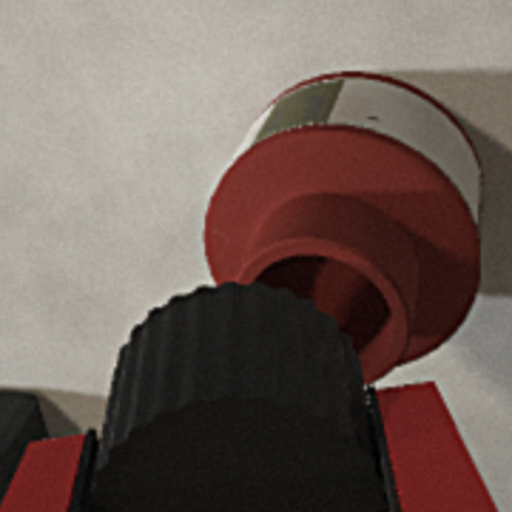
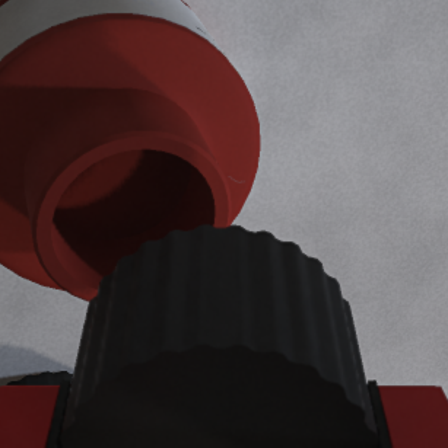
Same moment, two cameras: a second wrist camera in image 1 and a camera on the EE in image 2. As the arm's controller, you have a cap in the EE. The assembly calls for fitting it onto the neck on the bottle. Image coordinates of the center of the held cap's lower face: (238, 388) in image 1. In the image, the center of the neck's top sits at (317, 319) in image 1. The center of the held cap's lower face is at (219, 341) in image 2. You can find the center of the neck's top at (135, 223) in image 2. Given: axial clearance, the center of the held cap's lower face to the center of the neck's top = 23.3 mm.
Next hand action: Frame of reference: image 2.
Swing the cap's rear end 15° right and 6° to the far side, pivoting on its leading end. Move the cap 5.0 mm left and 6.6 mm to the near side. Then slide it straight on.
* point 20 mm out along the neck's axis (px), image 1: (293, 401)
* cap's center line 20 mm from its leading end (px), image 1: (238, 498)
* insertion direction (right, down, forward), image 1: [0.27, -0.36, 0.89]
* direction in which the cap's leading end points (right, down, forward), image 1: [0.00, -0.34, 0.94]
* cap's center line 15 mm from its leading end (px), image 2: (219, 425)
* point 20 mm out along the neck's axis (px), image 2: (163, 304)
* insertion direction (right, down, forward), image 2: [-0.27, -0.35, 0.90]
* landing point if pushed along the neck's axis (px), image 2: (178, 244)
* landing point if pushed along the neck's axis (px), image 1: (274, 294)

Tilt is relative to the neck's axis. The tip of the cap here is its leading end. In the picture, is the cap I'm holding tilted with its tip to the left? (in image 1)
Yes
